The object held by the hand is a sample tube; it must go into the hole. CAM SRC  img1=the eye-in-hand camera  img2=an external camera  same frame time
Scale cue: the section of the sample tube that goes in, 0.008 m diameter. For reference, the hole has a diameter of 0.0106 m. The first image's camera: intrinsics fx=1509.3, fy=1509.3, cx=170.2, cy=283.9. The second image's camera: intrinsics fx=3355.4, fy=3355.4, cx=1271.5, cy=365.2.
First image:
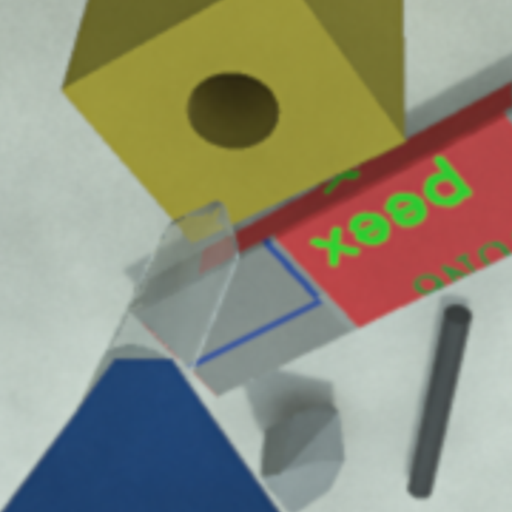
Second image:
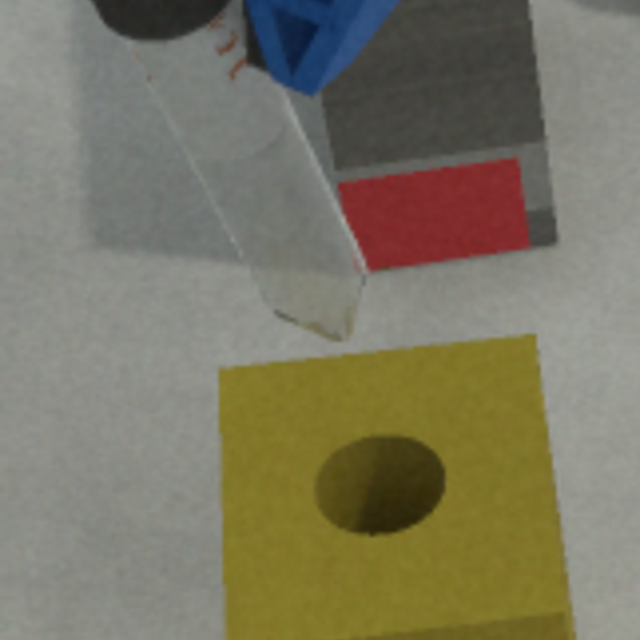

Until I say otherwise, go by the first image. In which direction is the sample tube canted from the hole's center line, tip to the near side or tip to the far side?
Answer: Far side
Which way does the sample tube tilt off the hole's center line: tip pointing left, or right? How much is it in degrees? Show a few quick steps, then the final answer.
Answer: Tip at [217, 209]
20 mm back along its center line: [164, 326]
If it were straight, that would be at [199, 341]
The difference has a component of 36.2 px left
At about 10.68 px/mm, that's 36.2 / 10.68 = 3.4 mm
Its tail end leans asin(3.4 / 20) = 10° that way, so its tip points right
Final answer: 10 deg right
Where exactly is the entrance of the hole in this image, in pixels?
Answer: [232, 111]
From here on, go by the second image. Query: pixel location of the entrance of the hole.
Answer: [380, 484]
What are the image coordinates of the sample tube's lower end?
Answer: [340, 332]
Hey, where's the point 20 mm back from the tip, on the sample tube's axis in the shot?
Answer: [264, 180]
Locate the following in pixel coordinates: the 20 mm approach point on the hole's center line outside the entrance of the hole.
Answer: [348, 325]
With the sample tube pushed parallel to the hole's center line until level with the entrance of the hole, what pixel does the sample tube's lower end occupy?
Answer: [370, 481]
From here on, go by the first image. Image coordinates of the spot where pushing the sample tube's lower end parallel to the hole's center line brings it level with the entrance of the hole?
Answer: [232, 105]
